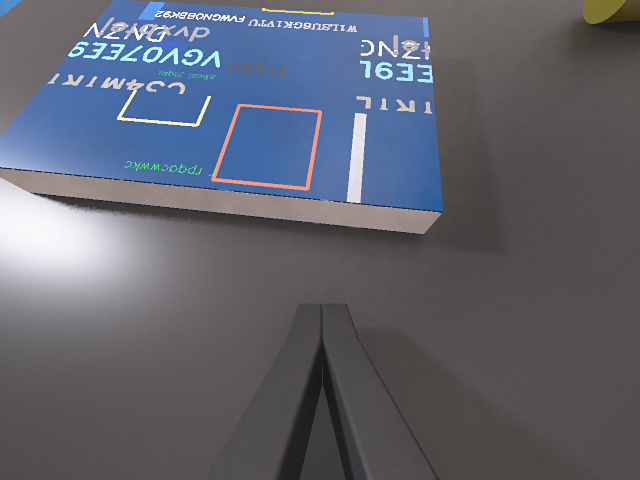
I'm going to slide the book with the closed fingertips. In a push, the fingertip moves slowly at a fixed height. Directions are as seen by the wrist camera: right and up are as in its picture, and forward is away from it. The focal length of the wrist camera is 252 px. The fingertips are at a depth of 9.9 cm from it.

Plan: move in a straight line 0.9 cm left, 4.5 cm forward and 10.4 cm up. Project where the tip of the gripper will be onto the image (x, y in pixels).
(305, 116)

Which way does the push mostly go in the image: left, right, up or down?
up

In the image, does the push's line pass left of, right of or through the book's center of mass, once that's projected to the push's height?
Right of it

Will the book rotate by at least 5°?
Yes.
